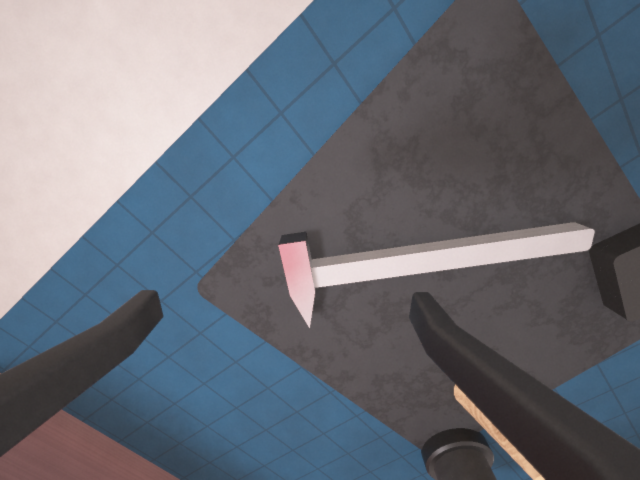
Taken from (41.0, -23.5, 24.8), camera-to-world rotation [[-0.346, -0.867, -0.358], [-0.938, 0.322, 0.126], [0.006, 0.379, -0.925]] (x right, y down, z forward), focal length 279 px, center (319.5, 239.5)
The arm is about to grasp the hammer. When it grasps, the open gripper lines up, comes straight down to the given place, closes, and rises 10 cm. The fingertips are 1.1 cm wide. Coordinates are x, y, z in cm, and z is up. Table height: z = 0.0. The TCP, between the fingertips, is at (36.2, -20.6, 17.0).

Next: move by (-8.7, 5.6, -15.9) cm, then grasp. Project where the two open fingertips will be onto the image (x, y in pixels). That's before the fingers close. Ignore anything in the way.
(243, 295) and (326, 295)

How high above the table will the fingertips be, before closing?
1.2 cm

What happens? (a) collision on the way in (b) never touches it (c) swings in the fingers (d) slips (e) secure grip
e

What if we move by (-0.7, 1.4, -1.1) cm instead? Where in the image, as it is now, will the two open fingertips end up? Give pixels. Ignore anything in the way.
(154, 314) and (371, 315)

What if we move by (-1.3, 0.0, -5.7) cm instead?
(229, 260) and (383, 261)

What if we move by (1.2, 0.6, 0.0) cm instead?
(122, 280) and (382, 282)

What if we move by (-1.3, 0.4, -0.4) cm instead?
(177, 328) and (405, 329)

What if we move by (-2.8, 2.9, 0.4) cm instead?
(128, 393) and (354, 393)

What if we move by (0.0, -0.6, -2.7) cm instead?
(207, 261) and (404, 263)

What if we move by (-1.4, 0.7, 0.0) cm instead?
(164, 342) and (399, 343)
